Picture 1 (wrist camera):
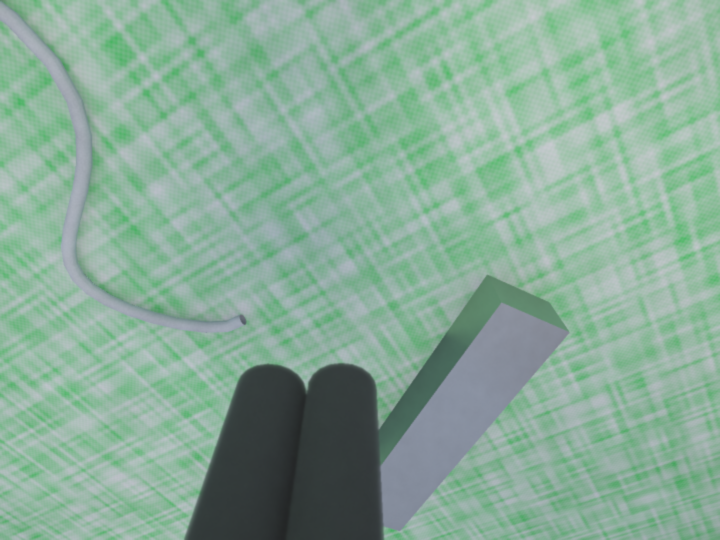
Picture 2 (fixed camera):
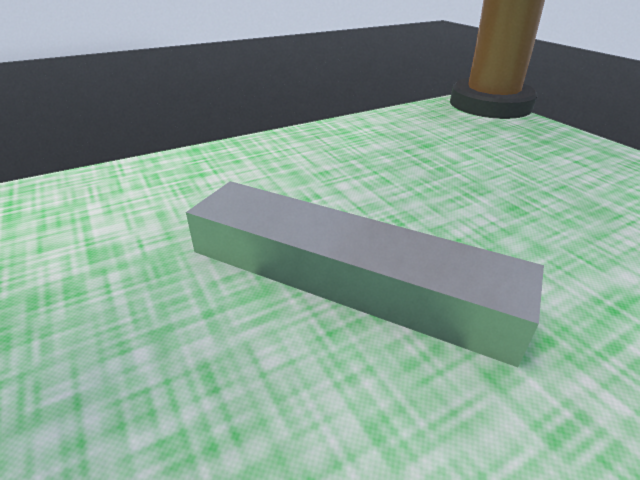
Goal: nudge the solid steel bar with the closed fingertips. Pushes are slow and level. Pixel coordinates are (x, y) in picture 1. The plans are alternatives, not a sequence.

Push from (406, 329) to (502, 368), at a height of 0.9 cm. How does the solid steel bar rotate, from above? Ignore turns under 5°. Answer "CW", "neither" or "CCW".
CW

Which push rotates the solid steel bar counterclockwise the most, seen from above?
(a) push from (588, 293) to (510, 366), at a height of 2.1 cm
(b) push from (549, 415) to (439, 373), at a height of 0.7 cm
(b)

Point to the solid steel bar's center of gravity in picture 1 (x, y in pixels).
(438, 417)

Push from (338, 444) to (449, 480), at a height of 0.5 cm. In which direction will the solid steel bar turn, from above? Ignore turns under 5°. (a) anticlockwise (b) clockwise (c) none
a

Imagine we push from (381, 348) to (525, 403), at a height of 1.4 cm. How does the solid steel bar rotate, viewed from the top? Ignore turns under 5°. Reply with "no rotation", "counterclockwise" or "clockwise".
clockwise

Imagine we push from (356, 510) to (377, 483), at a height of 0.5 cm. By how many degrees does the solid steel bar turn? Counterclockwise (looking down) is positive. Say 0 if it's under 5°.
0
